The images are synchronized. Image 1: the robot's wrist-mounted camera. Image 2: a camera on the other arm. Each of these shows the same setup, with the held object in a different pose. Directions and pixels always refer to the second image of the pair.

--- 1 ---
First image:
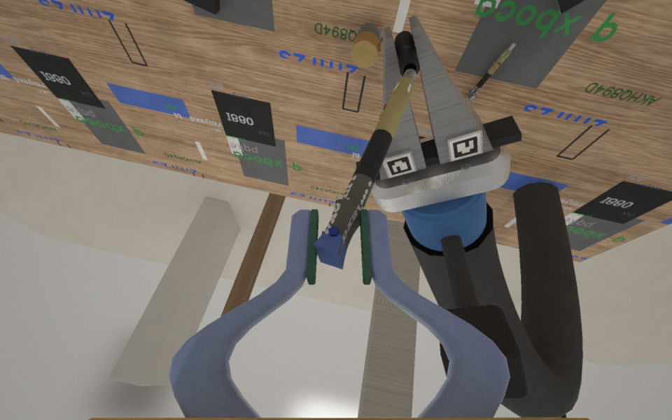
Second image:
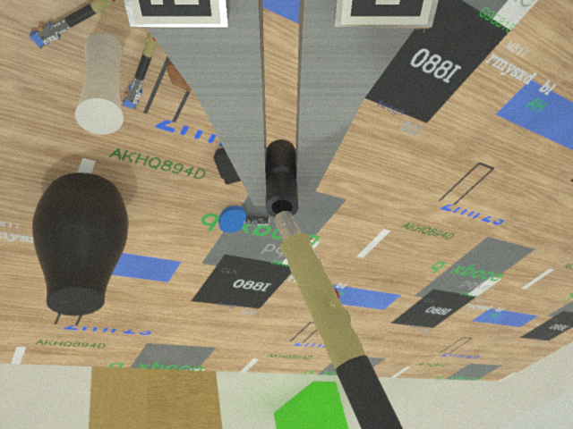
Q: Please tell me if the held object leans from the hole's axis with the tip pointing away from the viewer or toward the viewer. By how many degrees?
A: 9.1 deg toward

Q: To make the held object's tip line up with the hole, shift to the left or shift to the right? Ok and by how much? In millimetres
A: 0.1 mm left

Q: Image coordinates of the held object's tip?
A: (282, 216)

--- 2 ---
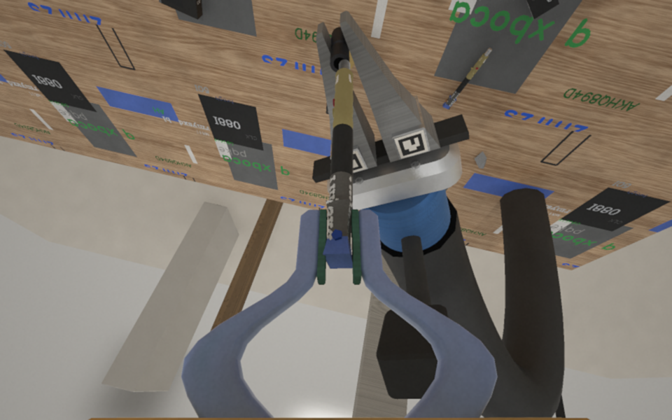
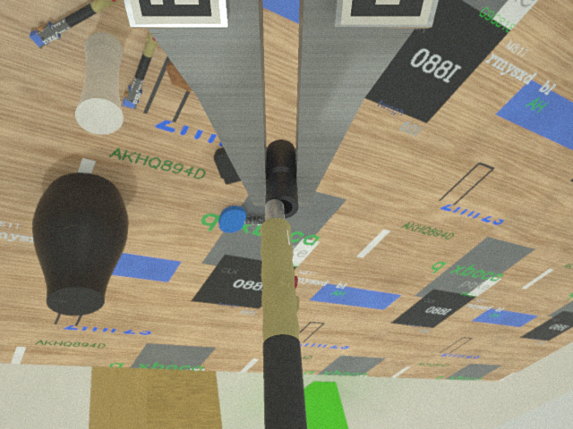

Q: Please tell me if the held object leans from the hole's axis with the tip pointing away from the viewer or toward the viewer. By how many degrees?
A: 2.0 deg away

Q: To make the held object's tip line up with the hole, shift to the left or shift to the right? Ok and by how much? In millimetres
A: 1.8 mm right

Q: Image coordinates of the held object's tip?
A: (274, 205)

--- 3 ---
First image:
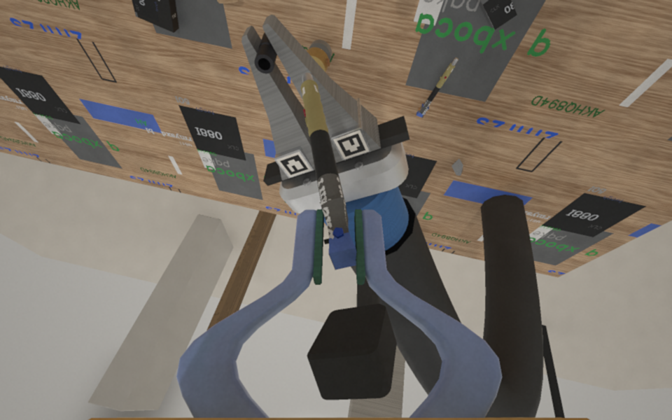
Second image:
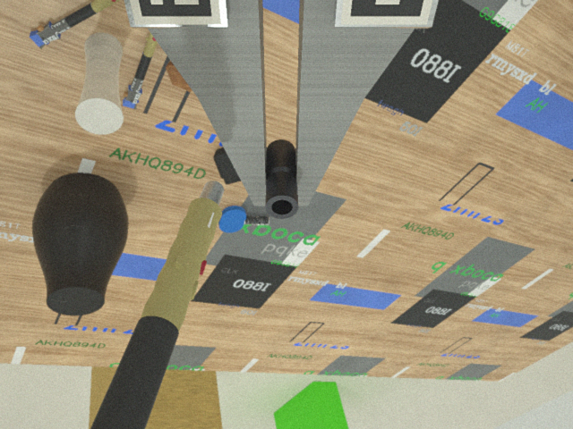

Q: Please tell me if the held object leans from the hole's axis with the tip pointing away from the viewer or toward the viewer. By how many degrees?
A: 4.2 deg away

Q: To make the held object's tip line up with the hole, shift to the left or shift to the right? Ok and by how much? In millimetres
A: 16.1 mm right

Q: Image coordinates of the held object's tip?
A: (214, 188)

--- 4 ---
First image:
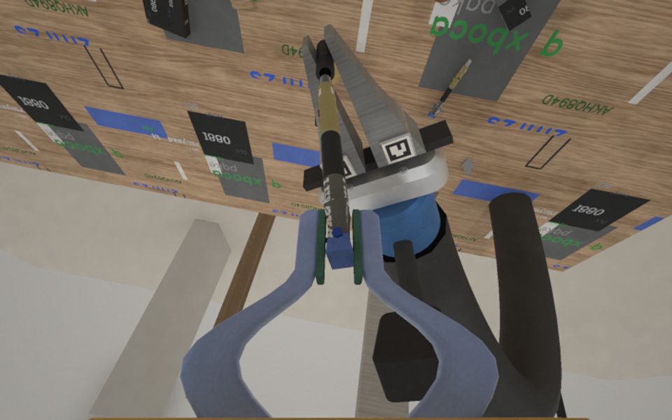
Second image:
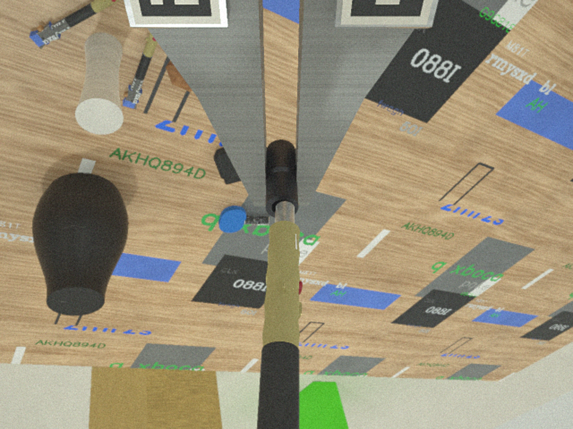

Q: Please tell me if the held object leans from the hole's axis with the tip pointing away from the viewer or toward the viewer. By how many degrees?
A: 1.0 deg away

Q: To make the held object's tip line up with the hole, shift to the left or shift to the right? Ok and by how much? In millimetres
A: 0.8 mm left

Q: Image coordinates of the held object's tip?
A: (285, 207)
